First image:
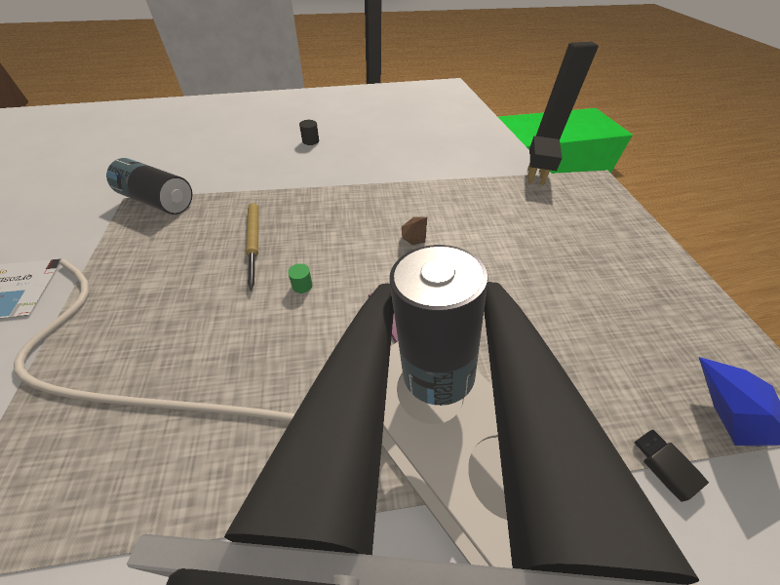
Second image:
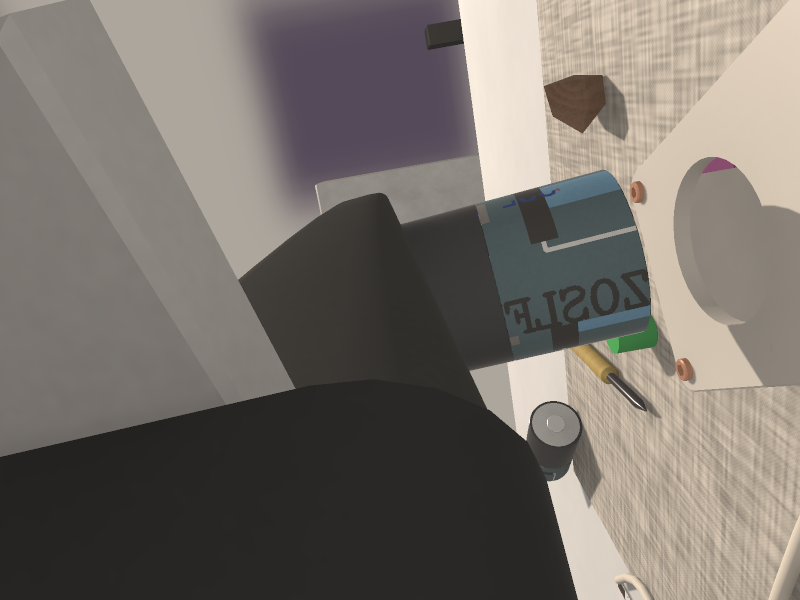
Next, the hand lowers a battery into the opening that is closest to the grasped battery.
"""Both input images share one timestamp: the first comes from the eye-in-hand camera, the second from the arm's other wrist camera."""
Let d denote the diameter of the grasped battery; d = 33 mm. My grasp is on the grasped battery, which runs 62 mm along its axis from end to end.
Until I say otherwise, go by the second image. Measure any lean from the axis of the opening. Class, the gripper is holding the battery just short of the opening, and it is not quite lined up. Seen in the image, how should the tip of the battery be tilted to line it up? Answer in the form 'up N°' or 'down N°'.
down 4°

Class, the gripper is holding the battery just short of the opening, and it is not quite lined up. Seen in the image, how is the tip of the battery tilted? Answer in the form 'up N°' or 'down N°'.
up 4°

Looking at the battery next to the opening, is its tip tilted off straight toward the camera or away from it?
Its tip is tilted off toward the camera.

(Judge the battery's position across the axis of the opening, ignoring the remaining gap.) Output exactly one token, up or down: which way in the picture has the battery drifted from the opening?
up

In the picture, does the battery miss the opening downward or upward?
It misses upward in the picture.

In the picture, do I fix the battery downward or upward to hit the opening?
Fix it downward in the picture.
